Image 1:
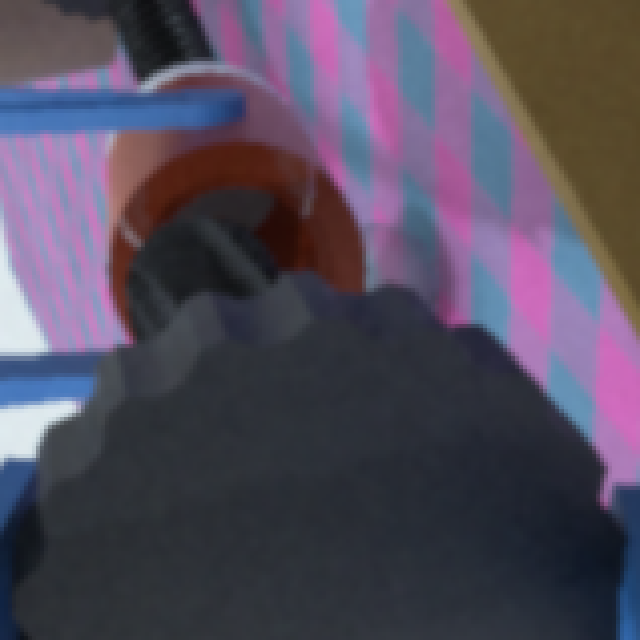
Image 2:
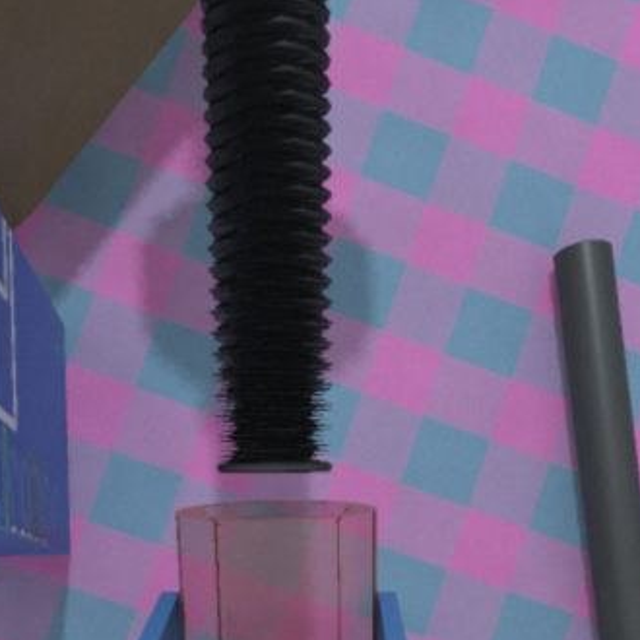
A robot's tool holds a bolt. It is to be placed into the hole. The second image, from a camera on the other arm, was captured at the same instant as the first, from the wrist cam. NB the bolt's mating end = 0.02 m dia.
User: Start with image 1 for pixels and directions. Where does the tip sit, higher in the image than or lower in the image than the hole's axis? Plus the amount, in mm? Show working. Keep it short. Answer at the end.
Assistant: Tip at (200, 287), hole at (238, 271)
Gap along the axis ≈ 6.7 mm
Pushed straight in, it lands at (197, 275)
Its miss has a component of 2.9 px down in the image
Scale that way ≈ 7.47 px/mm
Offset = 2.9 / 7.47 = 0.4 mm
=> Lower, 0.4 mm
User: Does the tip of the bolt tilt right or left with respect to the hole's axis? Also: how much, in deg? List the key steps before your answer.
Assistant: Tip at (200, 287)
50 mm back along its center line: (244, 397)
If it were straight, that would be at (223, 398)
The difference has a component of 21.1 px right
At about 9.55 px/mm, that's 21.1 / 9.55 = 2.2 mm
Its tail end leans asin(2.2 / 50) = 3° that way, so its tip points left
=> Left, 3°
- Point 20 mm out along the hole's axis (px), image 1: (249, 308)
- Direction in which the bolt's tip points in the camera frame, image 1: [-0.21, -0.34, 0.92]
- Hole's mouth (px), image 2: (276, 509)
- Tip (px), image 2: (274, 472)
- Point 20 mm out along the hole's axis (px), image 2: (273, 389)
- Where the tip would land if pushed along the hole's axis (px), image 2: (275, 512)
